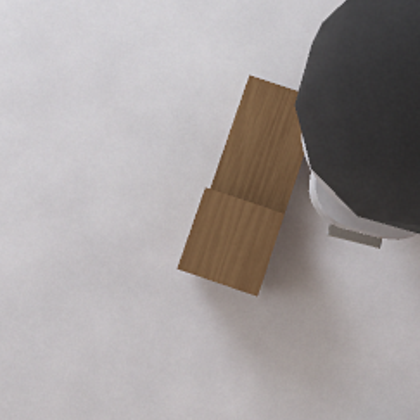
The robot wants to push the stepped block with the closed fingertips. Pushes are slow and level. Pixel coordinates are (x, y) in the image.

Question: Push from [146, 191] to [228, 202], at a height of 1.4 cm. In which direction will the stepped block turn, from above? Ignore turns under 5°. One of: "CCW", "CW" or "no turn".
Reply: no turn
